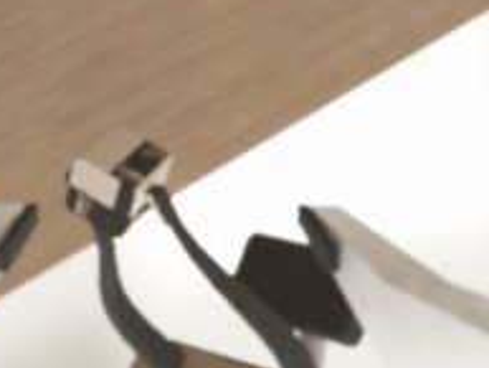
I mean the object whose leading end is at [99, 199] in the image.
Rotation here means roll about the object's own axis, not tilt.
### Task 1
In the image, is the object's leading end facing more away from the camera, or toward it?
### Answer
Toward
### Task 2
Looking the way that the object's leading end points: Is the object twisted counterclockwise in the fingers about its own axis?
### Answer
Yes
